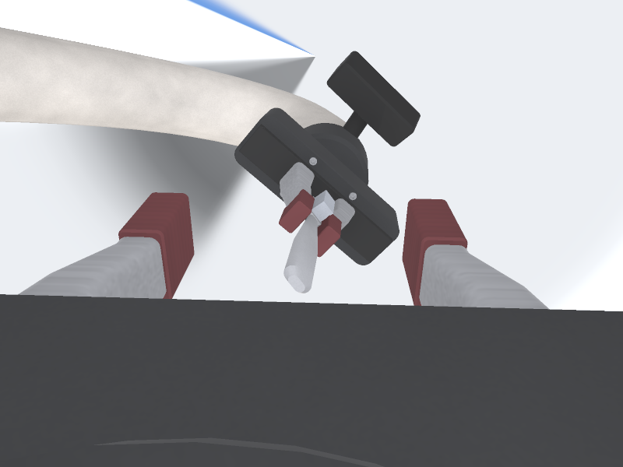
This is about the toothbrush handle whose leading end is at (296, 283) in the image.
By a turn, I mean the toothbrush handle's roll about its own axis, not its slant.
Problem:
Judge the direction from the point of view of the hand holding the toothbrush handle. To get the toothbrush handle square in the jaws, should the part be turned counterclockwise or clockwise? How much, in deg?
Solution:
clockwise, 12°
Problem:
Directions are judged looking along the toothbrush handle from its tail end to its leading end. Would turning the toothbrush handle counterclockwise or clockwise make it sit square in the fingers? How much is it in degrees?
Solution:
clockwise, 12°
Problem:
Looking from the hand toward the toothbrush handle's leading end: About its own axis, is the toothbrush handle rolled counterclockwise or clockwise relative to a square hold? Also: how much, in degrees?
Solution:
counterclockwise, 12°
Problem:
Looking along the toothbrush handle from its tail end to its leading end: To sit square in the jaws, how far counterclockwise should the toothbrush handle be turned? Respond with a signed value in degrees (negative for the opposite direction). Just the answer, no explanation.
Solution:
-12
